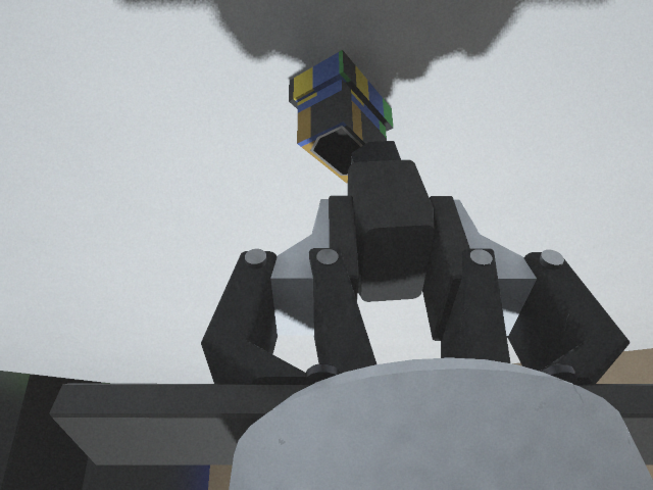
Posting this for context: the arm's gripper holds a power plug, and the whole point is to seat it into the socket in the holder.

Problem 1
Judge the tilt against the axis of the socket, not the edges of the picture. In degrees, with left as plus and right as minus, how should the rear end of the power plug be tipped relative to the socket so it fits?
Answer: +6°

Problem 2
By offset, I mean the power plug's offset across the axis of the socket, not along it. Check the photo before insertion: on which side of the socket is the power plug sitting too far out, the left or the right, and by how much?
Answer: The right, 7.6 mm

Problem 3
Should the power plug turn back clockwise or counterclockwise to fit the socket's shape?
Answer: counterclockwise

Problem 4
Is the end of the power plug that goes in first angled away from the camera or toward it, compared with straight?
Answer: away

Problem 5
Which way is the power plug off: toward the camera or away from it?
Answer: Away from the camera, 2.1 mm.

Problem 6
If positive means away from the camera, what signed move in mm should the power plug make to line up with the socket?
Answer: -2.1 mm

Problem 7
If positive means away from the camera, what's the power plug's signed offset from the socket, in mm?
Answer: +2.1 mm
